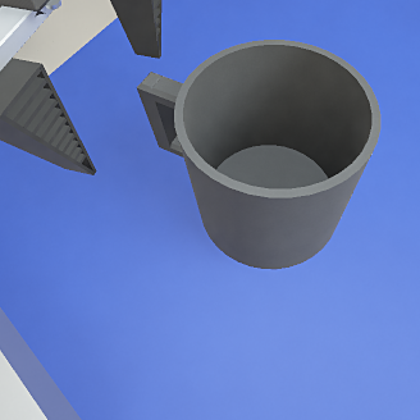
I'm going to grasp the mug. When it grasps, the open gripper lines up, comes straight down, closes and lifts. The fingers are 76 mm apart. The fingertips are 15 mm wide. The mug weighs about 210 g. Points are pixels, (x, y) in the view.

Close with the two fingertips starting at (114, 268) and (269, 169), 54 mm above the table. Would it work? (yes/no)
yes
